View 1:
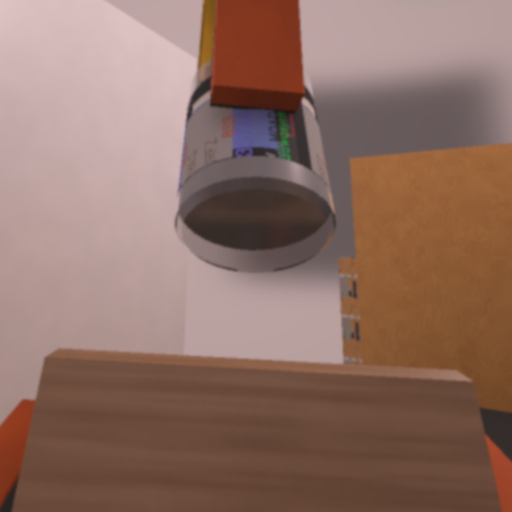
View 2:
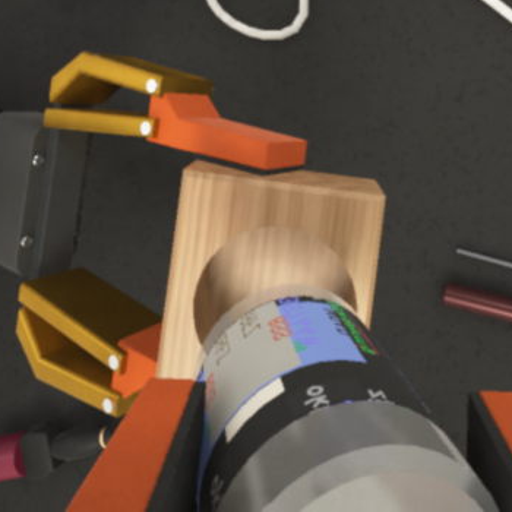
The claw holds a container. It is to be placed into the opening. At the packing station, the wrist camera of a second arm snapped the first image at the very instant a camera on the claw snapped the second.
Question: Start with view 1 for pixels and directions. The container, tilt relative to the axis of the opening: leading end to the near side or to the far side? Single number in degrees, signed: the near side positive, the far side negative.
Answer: 14
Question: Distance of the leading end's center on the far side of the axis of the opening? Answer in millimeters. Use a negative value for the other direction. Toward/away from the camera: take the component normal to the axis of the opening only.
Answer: 4.2
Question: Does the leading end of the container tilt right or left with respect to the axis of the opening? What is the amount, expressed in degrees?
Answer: 1° right
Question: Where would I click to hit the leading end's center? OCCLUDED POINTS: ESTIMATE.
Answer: (254, 235)
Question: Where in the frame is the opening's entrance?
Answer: (257, 376)
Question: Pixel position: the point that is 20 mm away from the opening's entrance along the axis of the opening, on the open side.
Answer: (256, 281)
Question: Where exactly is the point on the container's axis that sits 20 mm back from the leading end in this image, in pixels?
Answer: (252, 176)
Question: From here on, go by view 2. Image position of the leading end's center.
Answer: (284, 372)
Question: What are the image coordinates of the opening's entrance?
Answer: (275, 309)
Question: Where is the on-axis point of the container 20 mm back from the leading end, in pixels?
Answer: (305, 429)
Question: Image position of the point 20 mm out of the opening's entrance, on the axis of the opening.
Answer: (270, 343)
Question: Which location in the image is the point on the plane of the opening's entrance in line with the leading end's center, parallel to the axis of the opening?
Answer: (289, 310)
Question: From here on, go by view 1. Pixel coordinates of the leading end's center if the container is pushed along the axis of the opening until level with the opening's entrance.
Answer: (255, 378)
